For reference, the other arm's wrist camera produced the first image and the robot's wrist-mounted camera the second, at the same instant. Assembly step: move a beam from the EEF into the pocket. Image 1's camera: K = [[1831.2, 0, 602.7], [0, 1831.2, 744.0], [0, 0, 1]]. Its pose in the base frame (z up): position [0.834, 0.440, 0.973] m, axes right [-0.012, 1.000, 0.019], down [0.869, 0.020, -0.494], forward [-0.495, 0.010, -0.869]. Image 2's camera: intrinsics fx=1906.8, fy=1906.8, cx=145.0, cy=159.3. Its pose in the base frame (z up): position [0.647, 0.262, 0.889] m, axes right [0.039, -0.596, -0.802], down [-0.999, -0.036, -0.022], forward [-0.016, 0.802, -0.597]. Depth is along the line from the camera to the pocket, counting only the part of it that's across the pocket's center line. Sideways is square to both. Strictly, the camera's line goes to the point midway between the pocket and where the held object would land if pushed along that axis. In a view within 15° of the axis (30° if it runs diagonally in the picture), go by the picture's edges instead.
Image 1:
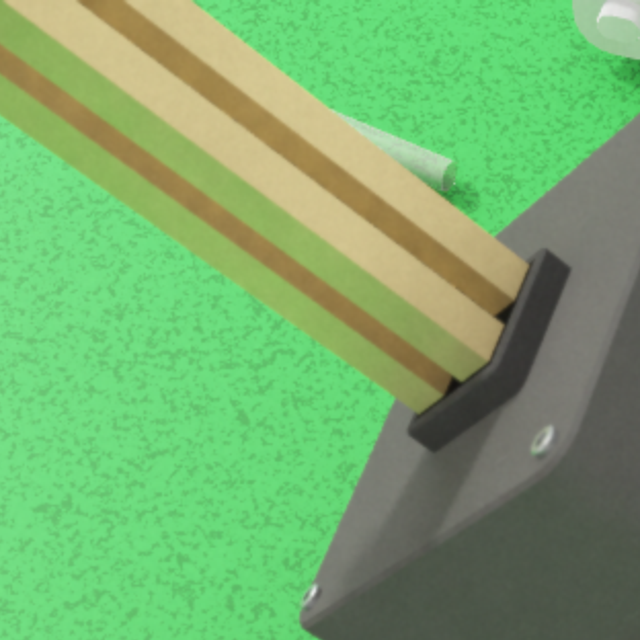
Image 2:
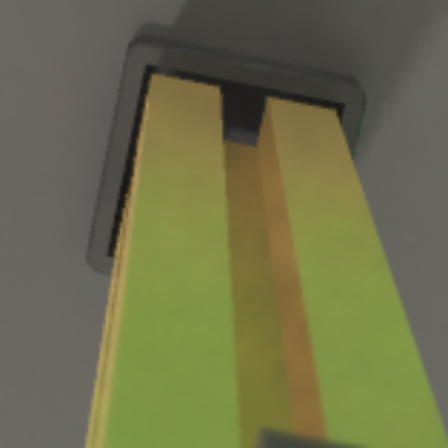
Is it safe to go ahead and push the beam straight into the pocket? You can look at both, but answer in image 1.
Yes. It's lined up and straight, so push it straight in.
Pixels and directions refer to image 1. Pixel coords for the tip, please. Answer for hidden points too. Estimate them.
x=473, y=340
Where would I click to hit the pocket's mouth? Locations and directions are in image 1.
x=474, y=341
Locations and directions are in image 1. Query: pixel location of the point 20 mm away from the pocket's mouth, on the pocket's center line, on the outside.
x=367, y=261
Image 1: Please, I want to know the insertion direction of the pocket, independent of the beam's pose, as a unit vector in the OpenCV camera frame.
[0.76, 0.50, 0.42]
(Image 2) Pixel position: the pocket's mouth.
x=224, y=180
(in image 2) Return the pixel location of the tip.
x=224, y=181
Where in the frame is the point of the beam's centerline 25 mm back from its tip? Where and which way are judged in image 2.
x=228, y=243
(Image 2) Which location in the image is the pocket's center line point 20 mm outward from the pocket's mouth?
x=227, y=229
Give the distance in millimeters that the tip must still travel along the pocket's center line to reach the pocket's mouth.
0.1 mm
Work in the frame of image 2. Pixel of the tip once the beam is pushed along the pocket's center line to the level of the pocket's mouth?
x=224, y=180
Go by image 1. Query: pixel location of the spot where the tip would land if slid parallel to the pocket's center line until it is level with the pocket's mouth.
x=474, y=341
